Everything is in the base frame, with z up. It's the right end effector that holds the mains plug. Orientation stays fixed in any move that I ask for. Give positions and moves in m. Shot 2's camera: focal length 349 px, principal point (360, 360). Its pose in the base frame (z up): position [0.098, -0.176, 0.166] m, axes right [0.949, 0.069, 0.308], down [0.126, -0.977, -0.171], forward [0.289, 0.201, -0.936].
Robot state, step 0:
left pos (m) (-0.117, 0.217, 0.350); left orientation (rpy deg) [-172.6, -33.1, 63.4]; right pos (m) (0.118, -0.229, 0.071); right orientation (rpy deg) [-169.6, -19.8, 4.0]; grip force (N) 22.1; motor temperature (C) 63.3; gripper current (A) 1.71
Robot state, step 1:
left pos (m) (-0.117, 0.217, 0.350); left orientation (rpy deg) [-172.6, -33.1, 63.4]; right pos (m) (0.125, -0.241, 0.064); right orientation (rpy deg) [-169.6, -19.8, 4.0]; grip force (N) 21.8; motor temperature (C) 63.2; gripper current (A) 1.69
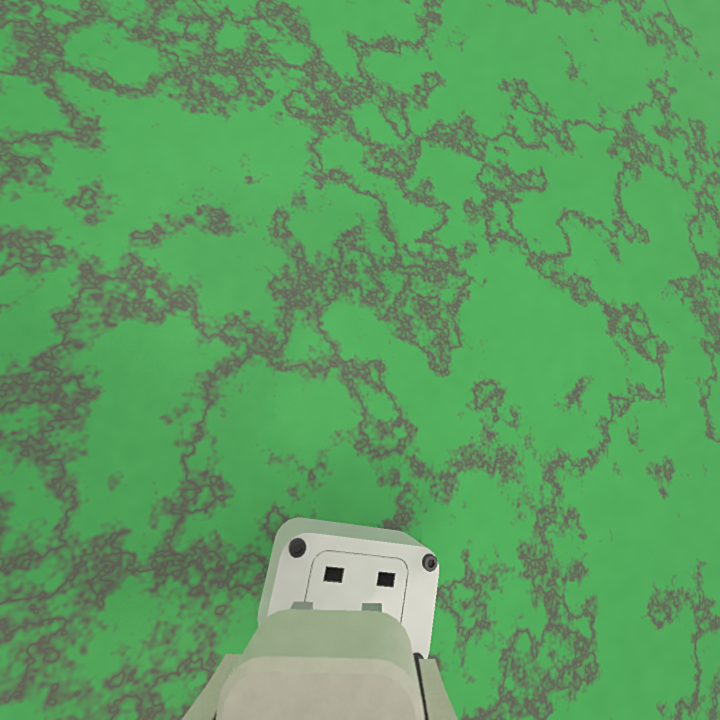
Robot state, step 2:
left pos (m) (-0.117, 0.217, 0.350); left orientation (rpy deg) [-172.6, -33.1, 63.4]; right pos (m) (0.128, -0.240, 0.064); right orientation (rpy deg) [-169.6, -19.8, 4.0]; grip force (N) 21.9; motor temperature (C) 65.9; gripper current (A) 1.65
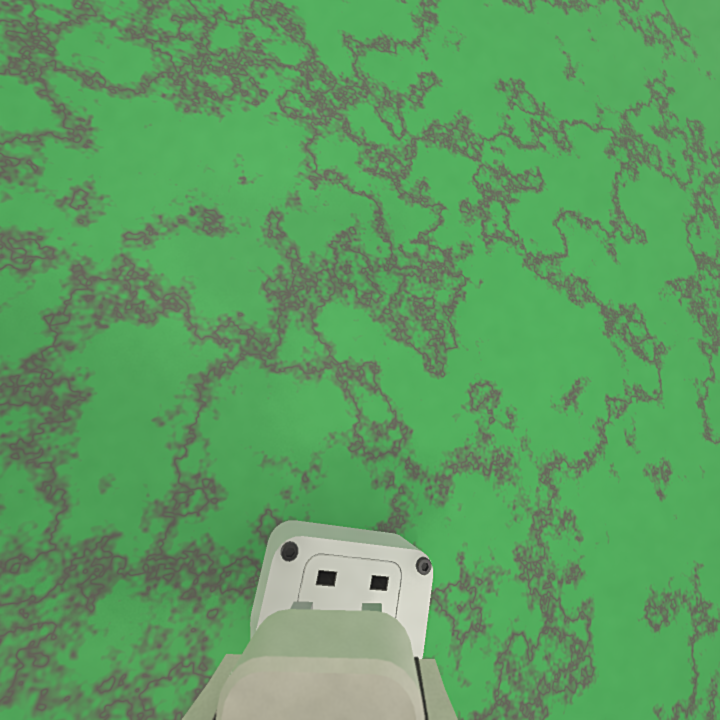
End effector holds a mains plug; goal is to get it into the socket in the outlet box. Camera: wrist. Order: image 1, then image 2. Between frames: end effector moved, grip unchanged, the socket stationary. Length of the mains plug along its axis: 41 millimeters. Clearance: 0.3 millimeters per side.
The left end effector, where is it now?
(-0.117, 0.217, 0.350)
